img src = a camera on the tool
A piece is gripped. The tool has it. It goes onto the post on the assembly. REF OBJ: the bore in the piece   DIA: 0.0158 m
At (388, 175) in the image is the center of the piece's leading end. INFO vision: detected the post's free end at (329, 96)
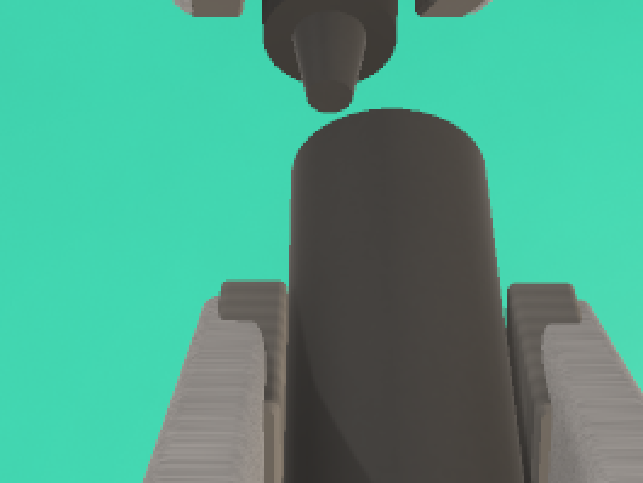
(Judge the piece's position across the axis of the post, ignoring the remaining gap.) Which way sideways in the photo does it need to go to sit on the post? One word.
left
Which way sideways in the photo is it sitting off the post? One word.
right
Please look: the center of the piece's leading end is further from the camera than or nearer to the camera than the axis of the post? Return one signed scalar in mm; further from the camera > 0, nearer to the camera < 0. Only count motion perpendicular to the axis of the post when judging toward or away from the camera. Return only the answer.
9.8
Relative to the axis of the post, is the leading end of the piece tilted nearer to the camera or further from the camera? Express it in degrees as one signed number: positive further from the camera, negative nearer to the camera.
0.0
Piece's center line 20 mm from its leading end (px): (396, 344)
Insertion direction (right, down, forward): [0.02, -0.60, 0.80]
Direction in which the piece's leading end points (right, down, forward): [0.01, -0.60, 0.80]
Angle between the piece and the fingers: 20.6°
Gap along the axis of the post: 1.4 mm
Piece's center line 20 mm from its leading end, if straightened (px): (395, 344)
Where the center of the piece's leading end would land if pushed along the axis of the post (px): (387, 164)
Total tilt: 0.2°
